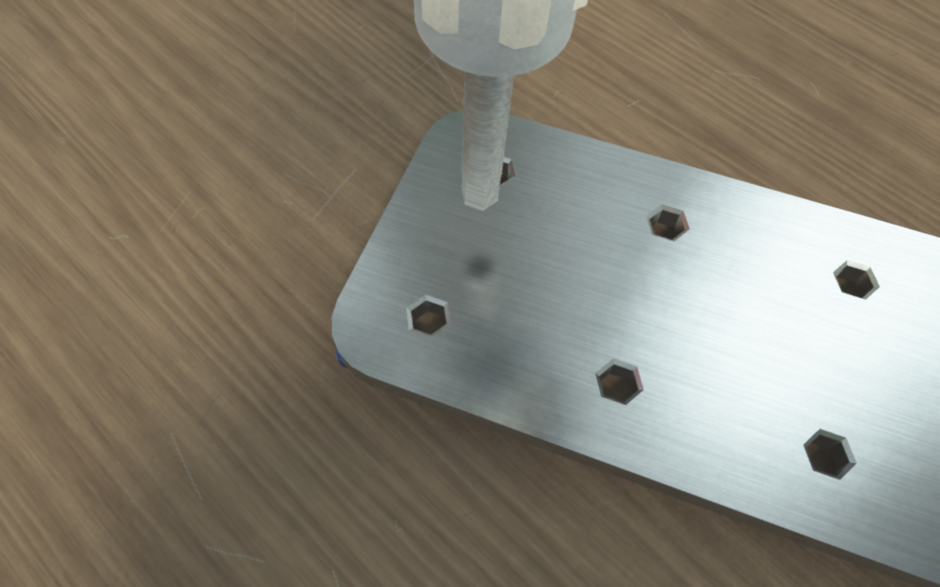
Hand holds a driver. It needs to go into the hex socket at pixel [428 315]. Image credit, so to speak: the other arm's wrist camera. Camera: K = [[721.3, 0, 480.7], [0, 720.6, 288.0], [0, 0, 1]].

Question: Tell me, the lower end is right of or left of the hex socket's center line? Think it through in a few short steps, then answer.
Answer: Lower end at (479, 195), hex socket at (428, 315)
Gap along the axis ≈ 15.6 mm
Pushed straight in, it lands at (479, 233)
Its miss has a component of 56.7 px right
Scale that way ≈ 4.32 px/mm
Offset = 56.7 / 4.32 = 13.1 mm
Answer: right
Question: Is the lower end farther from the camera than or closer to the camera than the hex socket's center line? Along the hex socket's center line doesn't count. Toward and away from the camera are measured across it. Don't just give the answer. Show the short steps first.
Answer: Lower end at (479, 195), hex socket at (428, 315)
Gap along the axis ≈ 15.6 mm
Pushed straight in, it lands at (479, 233)
Its miss has a component of 78.2 px farther from the camera
Scale that way ≈ 3.76 px/mm
Offset = 78.2 / 3.76 = 20.8 mm
Answer: farther
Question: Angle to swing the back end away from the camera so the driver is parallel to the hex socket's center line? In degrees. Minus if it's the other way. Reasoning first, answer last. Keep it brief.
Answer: Lower end at (479, 195)
50 mm back along its center line: (493, 26)
If it were straight, that would be at (478, 11)
The difference has a component of 15.5 px closer to the camera
At about 4.49 px/mm, that's 15.5 / 4.49 = 3.5 mm
Its back end leans asin(3.5 / 50) = 4° that way, so its lower end points farther from the camera
Answer: 4
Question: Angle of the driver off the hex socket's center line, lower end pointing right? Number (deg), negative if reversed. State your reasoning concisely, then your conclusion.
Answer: Lower end at (479, 195)
50 mm back along its center line: (493, 26)
If it were straight, that would be at (478, 11)
The difference has a component of 12.9 px right
At about 6.33 px/mm, that's 12.9 / 6.33 = 2.0 mm
Its back end leans asin(2.0 / 50) = 2° that way, so its lower end points left
Answer: -2
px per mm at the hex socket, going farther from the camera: 4.0
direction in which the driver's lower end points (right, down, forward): [-0.04, 0.41, 0.91]
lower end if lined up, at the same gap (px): (423, 282)
